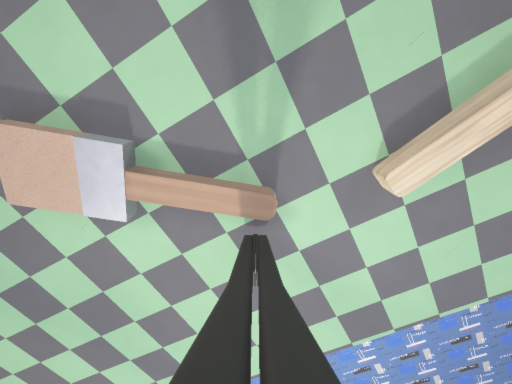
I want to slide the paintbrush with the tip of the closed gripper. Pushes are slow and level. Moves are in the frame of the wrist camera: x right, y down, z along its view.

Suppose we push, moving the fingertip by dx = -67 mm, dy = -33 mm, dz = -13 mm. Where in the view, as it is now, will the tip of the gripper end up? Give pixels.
[146, 192]

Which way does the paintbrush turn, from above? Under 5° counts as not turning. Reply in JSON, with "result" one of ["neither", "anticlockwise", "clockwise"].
{"result": "anticlockwise"}
